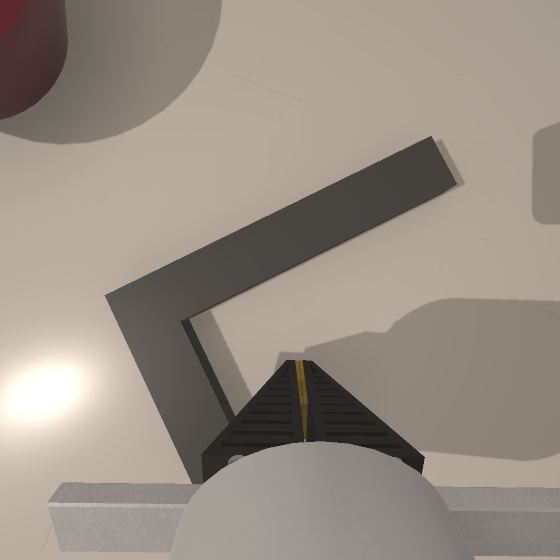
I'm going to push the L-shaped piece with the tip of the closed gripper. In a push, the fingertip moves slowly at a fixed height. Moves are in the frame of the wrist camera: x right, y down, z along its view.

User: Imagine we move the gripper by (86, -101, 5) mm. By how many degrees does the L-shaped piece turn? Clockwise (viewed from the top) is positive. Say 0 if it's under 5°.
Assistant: 0
